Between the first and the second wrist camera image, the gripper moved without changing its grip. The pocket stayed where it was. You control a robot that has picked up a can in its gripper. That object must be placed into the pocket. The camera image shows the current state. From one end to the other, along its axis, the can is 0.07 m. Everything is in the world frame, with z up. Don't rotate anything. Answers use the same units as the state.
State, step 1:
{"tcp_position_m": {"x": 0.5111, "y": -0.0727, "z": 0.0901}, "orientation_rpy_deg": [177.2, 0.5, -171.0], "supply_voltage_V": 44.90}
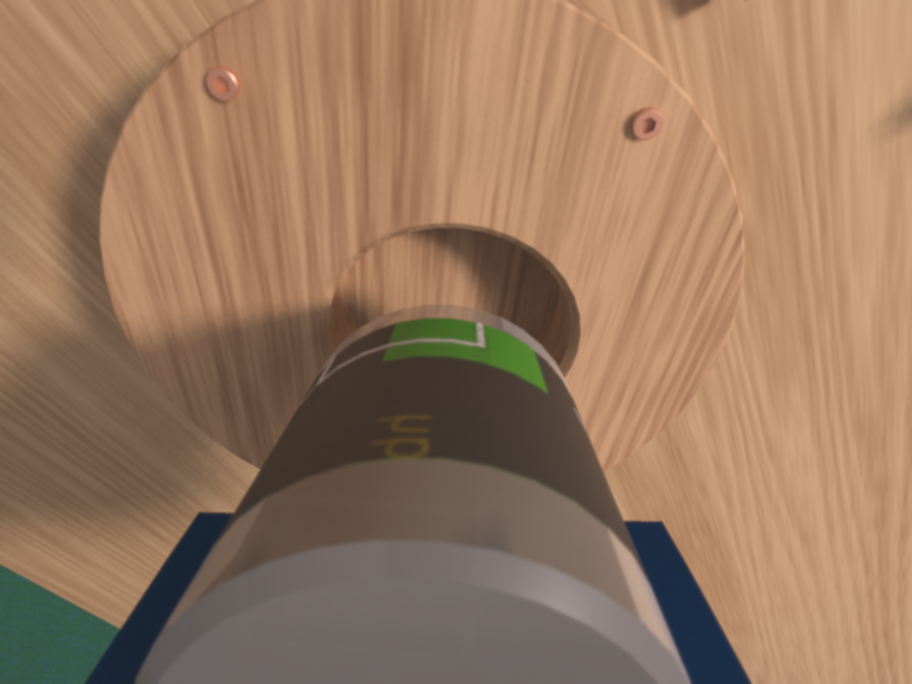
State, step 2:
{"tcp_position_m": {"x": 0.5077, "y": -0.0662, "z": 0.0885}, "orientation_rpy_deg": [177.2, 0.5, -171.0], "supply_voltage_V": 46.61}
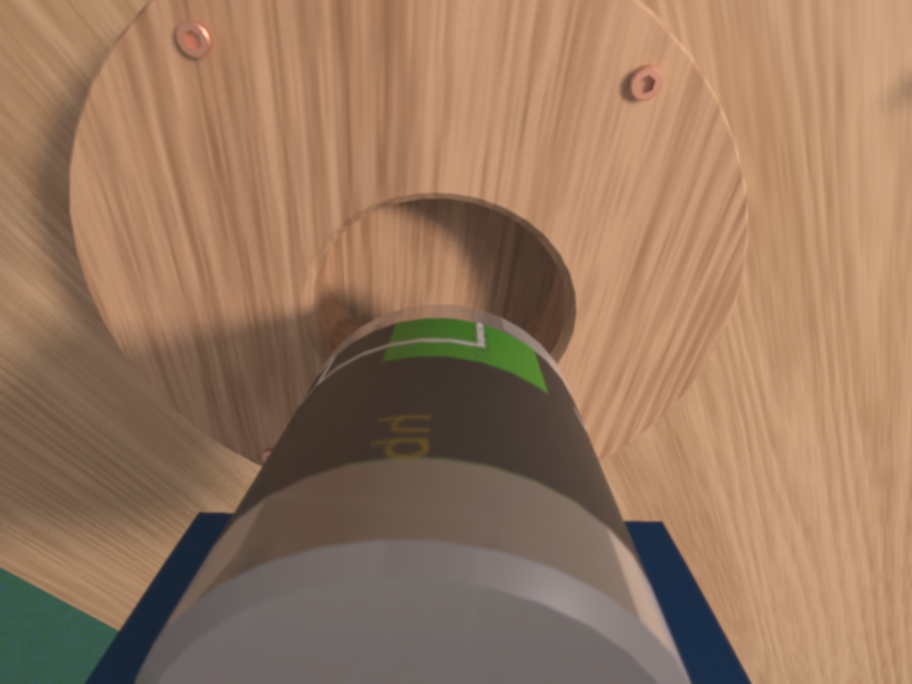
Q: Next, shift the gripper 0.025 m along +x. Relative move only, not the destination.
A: {"x": 0.0250, "y": 0.0000, "z": 0.0000}
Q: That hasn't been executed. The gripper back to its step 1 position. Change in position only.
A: {"x": 0.0034, "y": -0.0065, "z": 0.0016}
